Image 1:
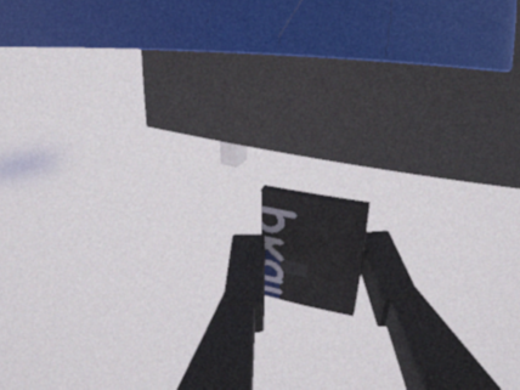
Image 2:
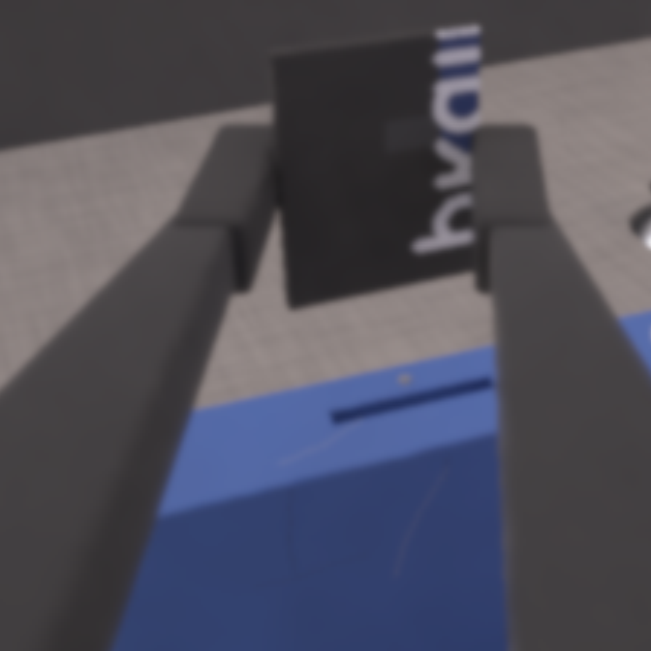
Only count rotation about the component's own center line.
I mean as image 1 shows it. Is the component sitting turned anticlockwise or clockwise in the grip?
clockwise
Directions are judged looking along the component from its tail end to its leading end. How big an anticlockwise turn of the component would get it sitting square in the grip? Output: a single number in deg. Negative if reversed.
-22
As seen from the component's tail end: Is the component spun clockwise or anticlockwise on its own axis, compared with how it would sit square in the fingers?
anticlockwise
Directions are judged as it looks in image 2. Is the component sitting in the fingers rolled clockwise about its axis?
no
